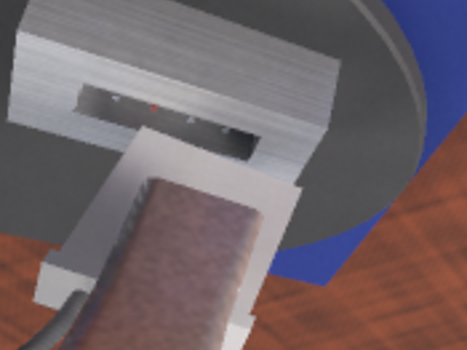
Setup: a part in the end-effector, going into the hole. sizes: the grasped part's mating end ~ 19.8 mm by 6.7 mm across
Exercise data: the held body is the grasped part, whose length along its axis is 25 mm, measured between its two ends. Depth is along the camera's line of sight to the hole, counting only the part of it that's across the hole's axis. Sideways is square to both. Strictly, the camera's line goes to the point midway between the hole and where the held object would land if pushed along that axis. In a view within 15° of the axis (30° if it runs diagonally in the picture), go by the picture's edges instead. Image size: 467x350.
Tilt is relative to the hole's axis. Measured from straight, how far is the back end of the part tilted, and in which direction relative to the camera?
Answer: 16°, toward the camera
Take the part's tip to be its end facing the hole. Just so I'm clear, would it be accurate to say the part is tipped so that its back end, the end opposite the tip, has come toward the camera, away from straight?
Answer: Yes
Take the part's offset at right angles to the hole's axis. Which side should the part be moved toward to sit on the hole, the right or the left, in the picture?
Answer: left
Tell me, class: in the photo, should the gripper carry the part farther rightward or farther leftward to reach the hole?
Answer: It should carry it farther leftward.
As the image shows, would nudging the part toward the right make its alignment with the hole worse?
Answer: Yes
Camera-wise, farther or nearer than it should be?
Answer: Farther
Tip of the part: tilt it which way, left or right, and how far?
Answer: 9° to the left
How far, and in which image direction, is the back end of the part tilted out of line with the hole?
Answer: 9° to the left
